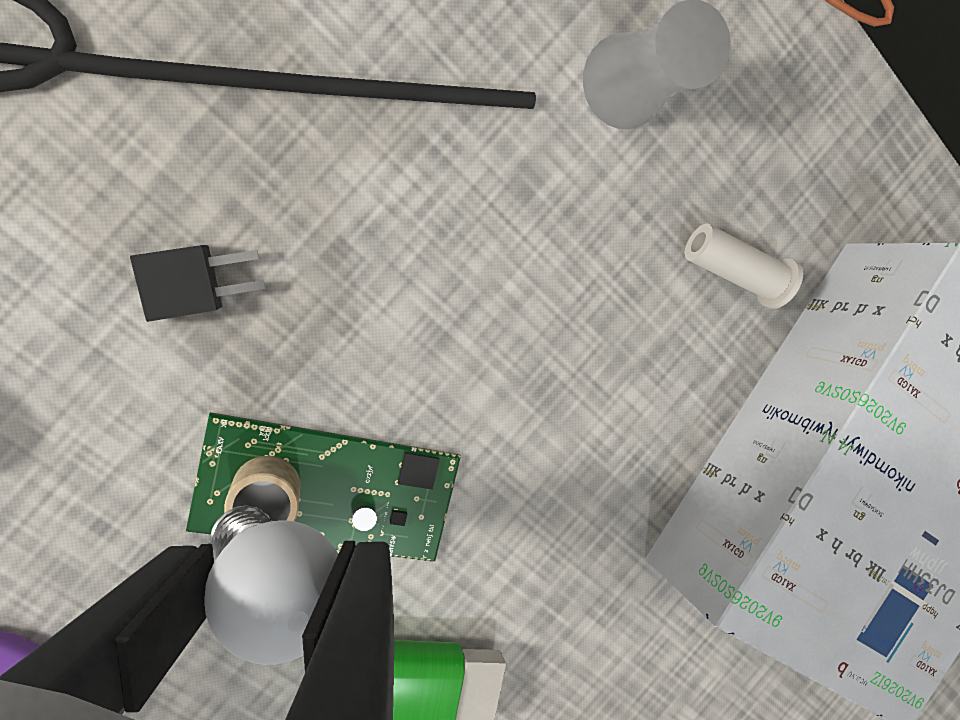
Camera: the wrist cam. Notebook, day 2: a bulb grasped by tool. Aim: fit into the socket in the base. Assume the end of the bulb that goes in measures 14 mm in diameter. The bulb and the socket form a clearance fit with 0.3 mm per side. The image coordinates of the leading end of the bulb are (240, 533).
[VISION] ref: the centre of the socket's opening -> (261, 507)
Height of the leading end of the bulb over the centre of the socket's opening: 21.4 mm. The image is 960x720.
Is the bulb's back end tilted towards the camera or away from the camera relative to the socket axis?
towards
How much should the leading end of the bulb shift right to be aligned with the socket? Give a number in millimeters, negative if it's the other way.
3.2
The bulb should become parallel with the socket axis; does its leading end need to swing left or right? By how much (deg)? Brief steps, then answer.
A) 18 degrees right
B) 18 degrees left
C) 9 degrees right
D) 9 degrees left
Leading end at (240, 533)
30 mm back along its center line: (277, 590)
If it were straight, that would be at (220, 603)
The difference has a component of 52.0 px right
At about 5.52 px/mm, that's 52.0 / 5.52 = 9.4 mm
Its back end leans asin(9.4 / 30) = 18° that way, so its leading end points left
=> A
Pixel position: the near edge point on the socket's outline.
(268, 481)
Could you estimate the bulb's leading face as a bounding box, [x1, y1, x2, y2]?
[209, 505, 270, 561]
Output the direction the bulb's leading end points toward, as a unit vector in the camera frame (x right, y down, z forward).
[-0.54, -0.12, 0.84]
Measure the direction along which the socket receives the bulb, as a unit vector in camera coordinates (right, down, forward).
[-0.23, -0.16, 0.96]
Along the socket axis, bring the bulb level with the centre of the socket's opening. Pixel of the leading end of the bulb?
(251, 498)
